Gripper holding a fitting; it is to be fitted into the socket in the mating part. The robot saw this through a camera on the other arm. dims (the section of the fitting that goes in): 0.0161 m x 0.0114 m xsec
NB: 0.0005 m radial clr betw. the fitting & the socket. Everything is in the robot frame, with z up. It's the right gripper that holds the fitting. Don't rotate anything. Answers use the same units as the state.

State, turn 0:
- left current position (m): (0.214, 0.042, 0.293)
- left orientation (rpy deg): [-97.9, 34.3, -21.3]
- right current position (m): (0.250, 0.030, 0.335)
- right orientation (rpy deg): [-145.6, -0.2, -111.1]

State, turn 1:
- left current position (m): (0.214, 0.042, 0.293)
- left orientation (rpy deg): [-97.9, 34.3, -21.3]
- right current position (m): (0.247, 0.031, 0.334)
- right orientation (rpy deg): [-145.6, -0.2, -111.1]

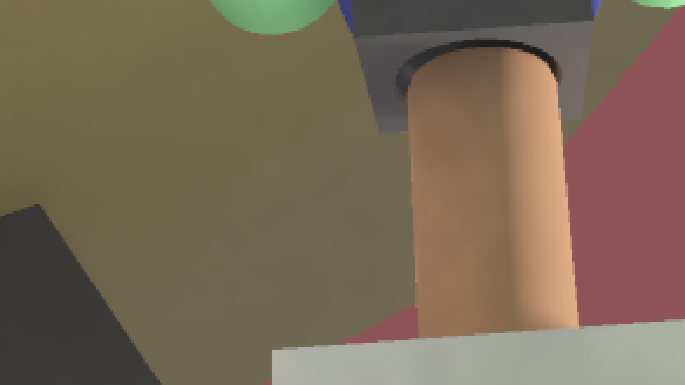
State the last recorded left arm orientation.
[-97.9, 34.3, -21.3]
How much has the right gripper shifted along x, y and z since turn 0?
(-0.003, 0.001, -0.001)
